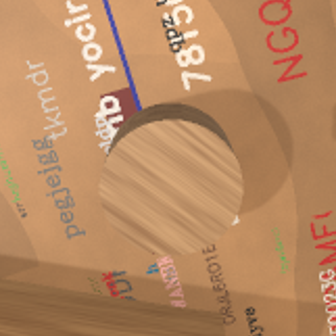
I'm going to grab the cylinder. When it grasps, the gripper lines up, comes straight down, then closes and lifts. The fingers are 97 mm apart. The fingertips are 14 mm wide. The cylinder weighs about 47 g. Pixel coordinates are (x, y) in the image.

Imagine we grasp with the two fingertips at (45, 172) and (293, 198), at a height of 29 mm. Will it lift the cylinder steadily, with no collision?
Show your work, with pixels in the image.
Way in: clear.
The fingers overlap it by 5 mm from their tips.
Width at the pads: 53 mm
Once gripped, the pads press on it head-on.
Weight: about 47 g
Center of mass: (170, 176), 0 mm horizontally from the middle of where it's gripped
The pads can hold that.
Answer: Yes.
